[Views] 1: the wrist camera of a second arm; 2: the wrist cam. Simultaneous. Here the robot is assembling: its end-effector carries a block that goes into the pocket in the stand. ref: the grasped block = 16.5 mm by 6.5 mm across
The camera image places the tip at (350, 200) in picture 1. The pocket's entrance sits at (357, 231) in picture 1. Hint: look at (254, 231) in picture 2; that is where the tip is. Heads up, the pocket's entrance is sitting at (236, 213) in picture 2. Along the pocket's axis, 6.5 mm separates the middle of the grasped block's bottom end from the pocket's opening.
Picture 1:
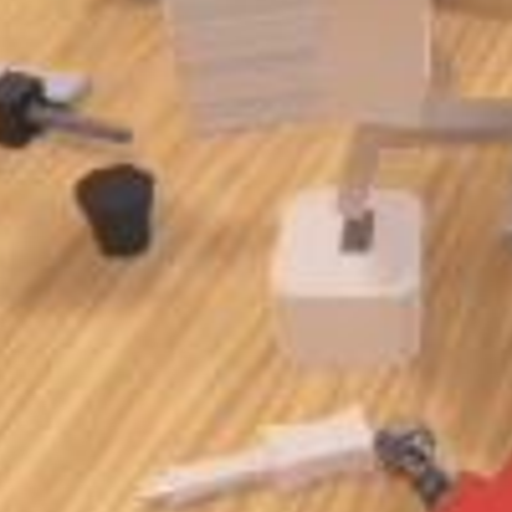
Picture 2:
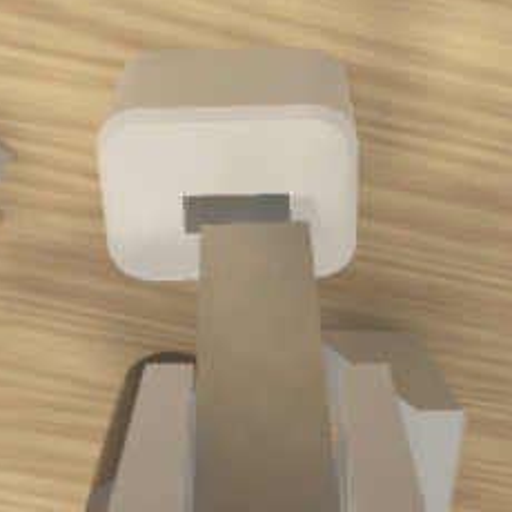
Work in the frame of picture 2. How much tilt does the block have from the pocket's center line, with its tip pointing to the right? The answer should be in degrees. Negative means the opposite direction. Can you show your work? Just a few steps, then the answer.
Tip at (254, 231)
30 mm back along its center line: (263, 436)
If it were straight, that would be at (250, 394)
The difference has a component of 14.7 px to the right
At about 8.23 px/mm, that's 14.7 / 8.23 = 1.8 mm
Its rear end leans asin(1.8 / 30) = 3° that way, so its tip points to the left
=> -3
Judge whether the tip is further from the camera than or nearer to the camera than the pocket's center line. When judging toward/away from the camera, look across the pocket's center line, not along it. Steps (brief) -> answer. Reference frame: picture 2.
Picture 2: tip at (254, 231), pocket at (236, 213)
Picture 1: tip at (350, 200), pocket at (357, 231)
Let g be the gap along the axis, d the offset away from picture 2's camera, and s the offset to the right in picture 2
s ≈ 3.0 mm
In picture 2 it looks 2.5 mm out along the axis: 0.6 g + 0.8 d - 0.01 s = 2.5
In picture 1 it looks 7.2 mm out along the axis: 0.81 g - 0.1 d + 0.58 s = 7.2
Solving: g = 6.5 mm, d = -1.7 mm
=> Nearer
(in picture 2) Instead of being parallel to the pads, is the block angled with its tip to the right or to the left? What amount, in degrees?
Left, 3°
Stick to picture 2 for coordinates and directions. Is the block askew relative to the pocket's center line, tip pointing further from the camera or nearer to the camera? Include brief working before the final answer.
Tip at (254, 231)
30 mm back along its center line: (263, 436)
If it were straight, that would be at (250, 394)
The difference has a component of 49.7 px further from the camera
At about 6.13 px/mm, that's 49.7 / 6.13 = 8.1 mm
Its rear end leans asin(8.1 / 30) = 16° that way, so its tip points nearer to the camera
=> Nearer
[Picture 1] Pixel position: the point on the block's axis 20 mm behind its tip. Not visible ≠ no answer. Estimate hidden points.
(370, 127)
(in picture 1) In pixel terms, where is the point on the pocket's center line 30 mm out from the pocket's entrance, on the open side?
(351, 119)
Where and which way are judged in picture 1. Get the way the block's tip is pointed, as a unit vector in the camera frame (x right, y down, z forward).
[-0.26, 0.78, 0.57]
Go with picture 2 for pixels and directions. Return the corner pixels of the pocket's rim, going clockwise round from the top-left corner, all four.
(182, 195), (289, 193), (290, 231), (184, 233)
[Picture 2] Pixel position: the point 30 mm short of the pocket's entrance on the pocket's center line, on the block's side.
(228, 361)
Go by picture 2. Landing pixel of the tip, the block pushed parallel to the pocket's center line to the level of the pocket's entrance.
(255, 205)
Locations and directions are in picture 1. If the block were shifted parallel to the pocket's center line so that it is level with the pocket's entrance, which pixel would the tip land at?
(351, 223)
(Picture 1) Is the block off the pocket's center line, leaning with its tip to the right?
No
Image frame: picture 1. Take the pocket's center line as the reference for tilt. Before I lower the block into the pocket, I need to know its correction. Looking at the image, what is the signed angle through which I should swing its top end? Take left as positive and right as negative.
16°
